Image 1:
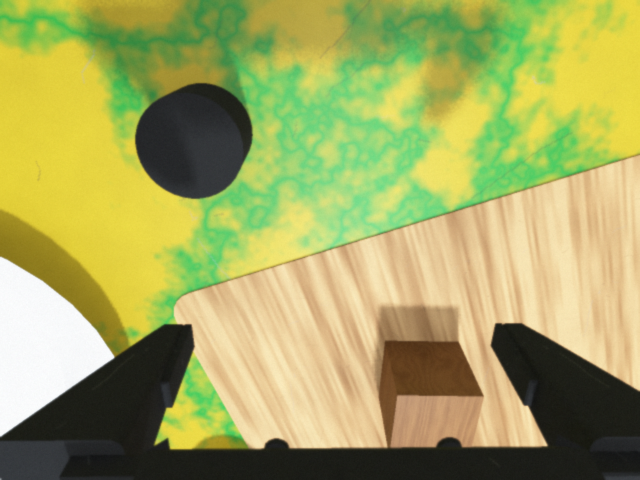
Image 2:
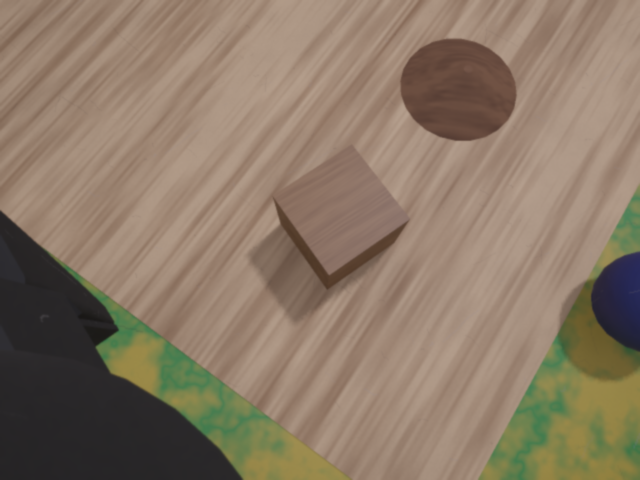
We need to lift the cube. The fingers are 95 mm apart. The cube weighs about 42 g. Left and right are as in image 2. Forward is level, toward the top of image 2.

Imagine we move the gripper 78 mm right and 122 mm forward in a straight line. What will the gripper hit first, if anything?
Nothing
